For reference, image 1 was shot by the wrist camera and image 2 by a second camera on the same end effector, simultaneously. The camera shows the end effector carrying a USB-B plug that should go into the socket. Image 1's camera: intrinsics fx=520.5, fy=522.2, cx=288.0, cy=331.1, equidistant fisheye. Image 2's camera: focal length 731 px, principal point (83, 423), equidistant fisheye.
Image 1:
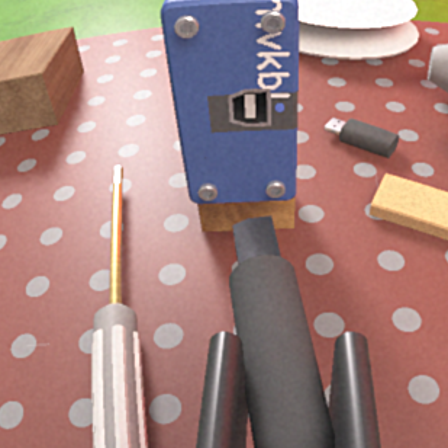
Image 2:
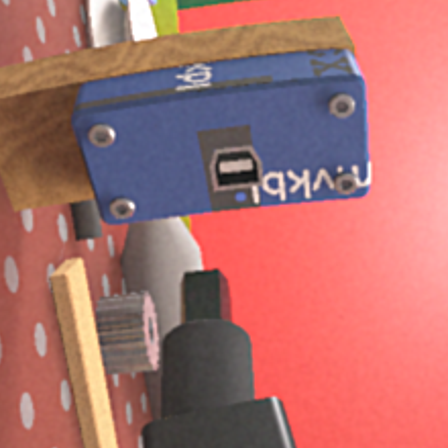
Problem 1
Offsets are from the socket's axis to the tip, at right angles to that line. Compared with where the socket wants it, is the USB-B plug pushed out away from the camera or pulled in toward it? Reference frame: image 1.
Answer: Pushed out
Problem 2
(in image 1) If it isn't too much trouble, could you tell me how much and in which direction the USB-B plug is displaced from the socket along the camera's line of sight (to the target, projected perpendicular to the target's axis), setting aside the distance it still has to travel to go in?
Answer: 6.6 mm away from the camera
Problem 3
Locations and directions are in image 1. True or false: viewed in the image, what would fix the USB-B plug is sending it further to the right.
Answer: False
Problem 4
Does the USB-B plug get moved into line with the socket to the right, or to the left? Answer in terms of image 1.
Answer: left
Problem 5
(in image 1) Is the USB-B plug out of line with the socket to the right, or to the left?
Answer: right
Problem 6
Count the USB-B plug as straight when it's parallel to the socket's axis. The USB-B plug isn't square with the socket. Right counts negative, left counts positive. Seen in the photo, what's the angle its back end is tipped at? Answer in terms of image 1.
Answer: -8°
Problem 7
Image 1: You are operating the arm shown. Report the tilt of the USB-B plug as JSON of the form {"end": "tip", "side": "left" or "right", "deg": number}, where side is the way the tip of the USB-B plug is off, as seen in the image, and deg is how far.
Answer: {"end": "tip", "side": "left", "deg": 8}
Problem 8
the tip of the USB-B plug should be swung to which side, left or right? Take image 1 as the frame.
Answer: right
